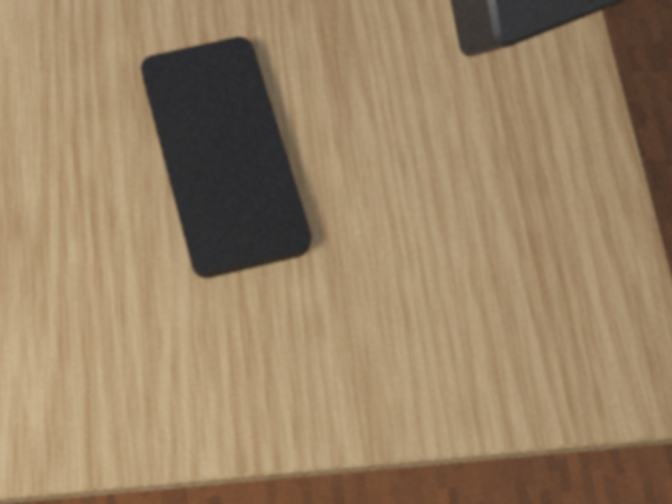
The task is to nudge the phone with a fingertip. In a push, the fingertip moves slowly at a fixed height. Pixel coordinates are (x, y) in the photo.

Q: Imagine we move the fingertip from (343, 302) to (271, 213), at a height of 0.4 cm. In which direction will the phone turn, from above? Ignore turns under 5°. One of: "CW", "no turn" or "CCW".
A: no turn
